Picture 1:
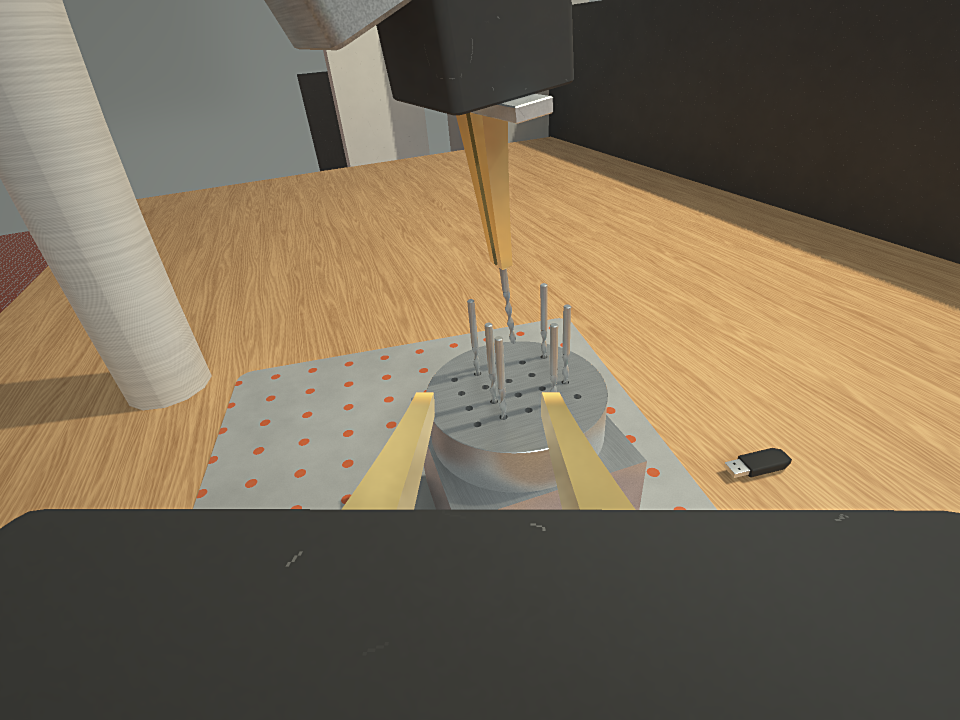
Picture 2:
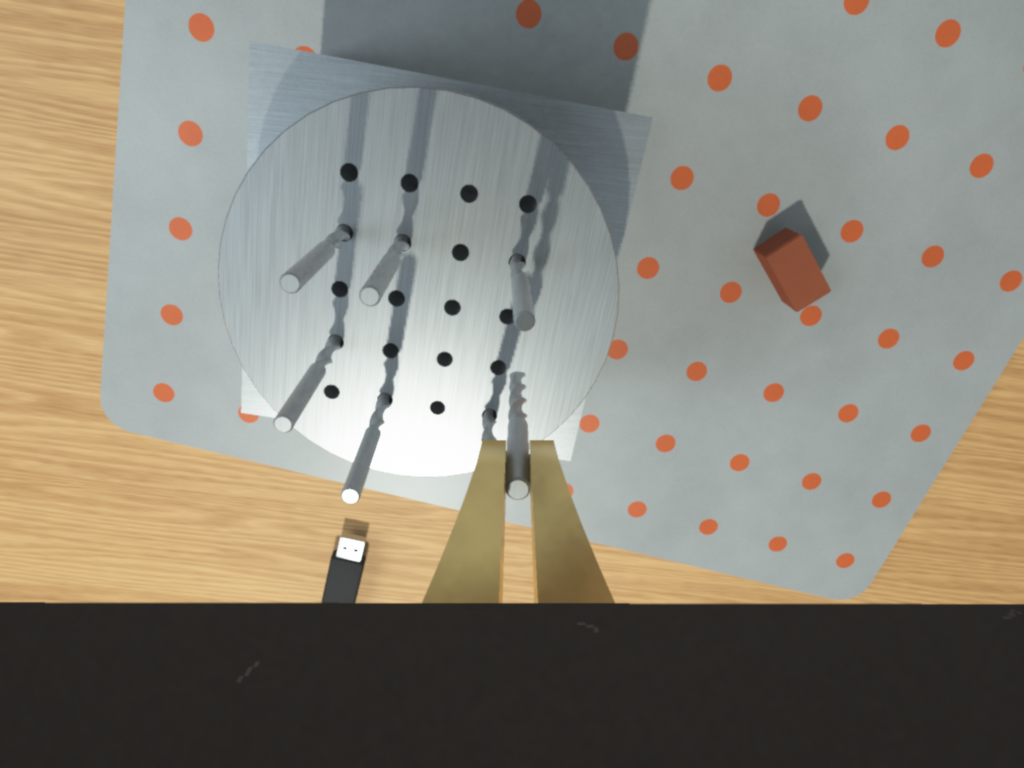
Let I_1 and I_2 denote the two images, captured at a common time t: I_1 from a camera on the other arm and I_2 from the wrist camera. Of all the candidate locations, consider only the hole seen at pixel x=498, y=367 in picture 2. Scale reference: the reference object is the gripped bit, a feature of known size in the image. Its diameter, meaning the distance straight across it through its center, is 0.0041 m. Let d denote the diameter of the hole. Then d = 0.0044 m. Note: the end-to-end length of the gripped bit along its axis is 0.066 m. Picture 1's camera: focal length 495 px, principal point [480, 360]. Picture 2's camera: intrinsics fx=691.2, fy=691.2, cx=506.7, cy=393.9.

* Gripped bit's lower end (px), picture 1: [512, 342]
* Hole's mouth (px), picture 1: [522, 362]
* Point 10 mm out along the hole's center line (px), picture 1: [521, 348]
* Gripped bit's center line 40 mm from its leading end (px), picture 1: [505, 284]
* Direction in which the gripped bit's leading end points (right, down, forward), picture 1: [0.15, 0.78, 0.61]
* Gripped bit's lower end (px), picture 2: [517, 375]
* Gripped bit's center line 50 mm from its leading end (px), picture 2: [517, 451]
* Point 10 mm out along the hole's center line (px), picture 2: [498, 381]
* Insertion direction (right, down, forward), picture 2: [-0.01, -0.40, 0.92]
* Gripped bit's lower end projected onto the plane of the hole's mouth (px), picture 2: [516, 356]
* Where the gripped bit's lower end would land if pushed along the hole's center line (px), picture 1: [513, 360]
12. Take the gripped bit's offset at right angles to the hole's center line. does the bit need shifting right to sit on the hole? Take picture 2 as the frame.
no
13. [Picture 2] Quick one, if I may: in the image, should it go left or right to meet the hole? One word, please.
left
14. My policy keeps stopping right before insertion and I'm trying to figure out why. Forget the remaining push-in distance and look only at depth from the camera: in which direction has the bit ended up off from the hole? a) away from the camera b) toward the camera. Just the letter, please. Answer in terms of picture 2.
b
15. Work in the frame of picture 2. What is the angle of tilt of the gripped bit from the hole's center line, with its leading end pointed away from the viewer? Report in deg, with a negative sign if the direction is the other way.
6
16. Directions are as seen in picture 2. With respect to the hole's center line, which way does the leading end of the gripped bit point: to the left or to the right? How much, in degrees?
Right, 1 deg
